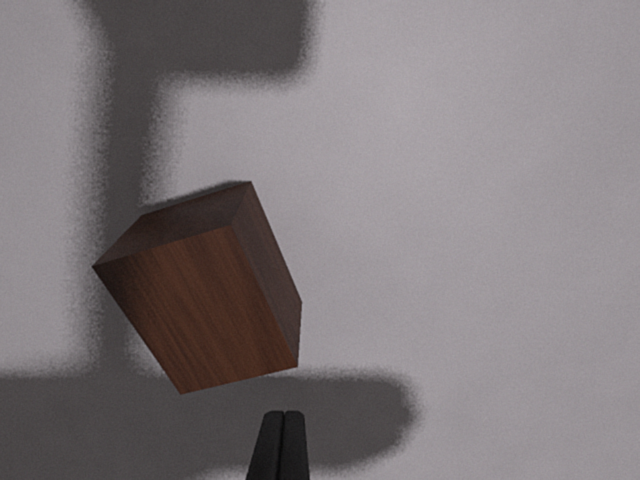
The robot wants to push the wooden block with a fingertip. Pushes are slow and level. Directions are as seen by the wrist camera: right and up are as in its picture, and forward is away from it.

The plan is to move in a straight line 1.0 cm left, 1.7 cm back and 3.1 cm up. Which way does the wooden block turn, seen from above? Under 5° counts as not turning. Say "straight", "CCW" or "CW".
straight

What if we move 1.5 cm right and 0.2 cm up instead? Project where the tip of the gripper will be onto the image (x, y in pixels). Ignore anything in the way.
(332, 415)

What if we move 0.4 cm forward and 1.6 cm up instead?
(286, 363)
